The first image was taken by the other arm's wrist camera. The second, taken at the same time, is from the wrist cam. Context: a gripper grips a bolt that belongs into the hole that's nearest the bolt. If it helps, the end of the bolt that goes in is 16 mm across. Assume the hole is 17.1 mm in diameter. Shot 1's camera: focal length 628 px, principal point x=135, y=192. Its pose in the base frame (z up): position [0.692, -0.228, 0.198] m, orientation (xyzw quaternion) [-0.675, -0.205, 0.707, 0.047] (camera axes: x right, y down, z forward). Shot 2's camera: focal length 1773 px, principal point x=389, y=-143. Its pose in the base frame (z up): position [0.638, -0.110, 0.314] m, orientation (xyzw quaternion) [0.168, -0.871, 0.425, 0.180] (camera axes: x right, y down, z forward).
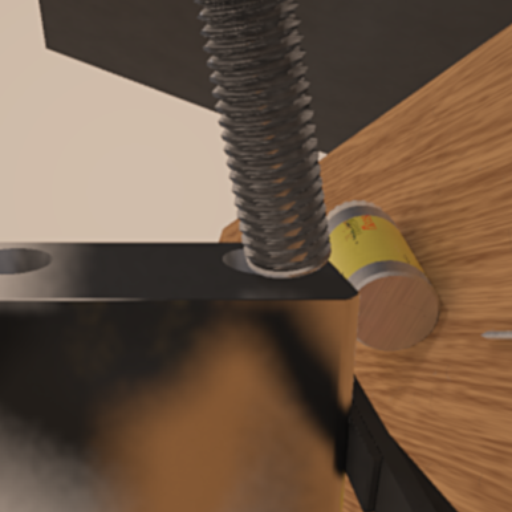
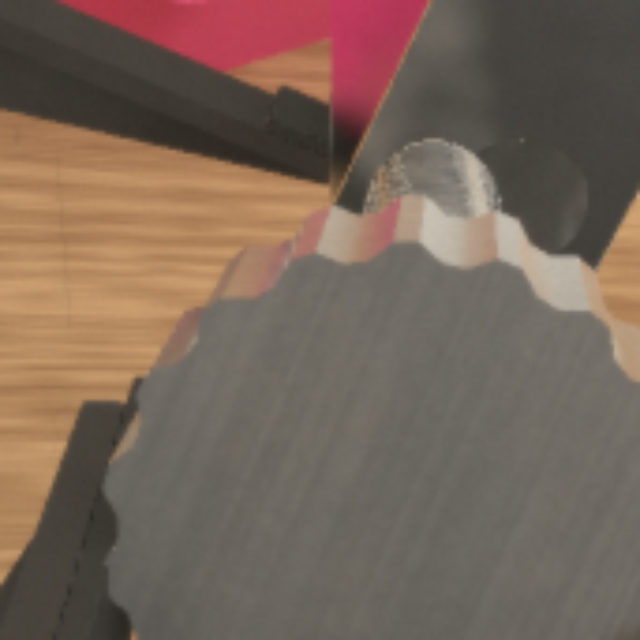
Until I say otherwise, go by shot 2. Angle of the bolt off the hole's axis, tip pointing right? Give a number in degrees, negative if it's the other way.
+2
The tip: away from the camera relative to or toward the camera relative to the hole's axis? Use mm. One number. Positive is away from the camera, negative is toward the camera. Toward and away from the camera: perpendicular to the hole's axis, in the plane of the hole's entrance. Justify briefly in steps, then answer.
Shot 2: tip at x=433, y=203, hole at x=517, y=202
Shot 1: tip at x=288, y=256, hole at x=264, y=260
Let g be the gap along the axis, d the offset away from shot 2's camera, and s the offset to the right in shot 2
s ≈ -10.0 mm
In shot 2 it looks -1.6 mm out along the axis: 0.5 g + 0.87 d + 0.04 s = -1.6
In shot 1 it looks 1.1 mm out along the axis: 0.95 g + 0.22 d + 0.22 s = 1.1
Solving: g = 4.4 mm, d = -3.9 mm
Answer: -3.9
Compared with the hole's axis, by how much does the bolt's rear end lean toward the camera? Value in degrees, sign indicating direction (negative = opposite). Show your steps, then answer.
If it were straight, the bolt would be seen about 29° from end-on
It's seen about 12° from end-on
Its rear end leans 29 - 12 = 17° toward the camera, so its tip points away from the camera
Answer: +17
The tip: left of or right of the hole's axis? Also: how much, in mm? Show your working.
Tip at x=433, y=203, hole at x=517, y=202
Gap along the axis ≈ 4.3 mm
Pushed straight in, it lands at x=431, y=186
Its miss has a component of 82.7 px left
Scale that way ≈ 8.24 px/mm
Offset = 82.7 / 8.24 = 10.0 mm
Answer: 10.0 mm left
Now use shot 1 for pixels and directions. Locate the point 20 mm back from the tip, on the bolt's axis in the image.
x=271, y=157
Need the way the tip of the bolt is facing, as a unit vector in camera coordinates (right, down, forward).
[0.24, 0.89, 0.38]
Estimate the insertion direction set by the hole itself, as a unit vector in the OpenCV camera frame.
[0.00, 0.98, 0.21]
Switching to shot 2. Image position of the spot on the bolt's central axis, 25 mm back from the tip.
x=428, y=256
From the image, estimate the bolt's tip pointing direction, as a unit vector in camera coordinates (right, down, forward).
[0.05, -0.02, 1.00]
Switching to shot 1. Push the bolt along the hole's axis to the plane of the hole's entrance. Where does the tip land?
x=287, y=278
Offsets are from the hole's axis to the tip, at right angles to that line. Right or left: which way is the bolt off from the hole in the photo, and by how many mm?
Right, 4.4 mm
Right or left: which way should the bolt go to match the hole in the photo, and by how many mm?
Left, 4.4 mm
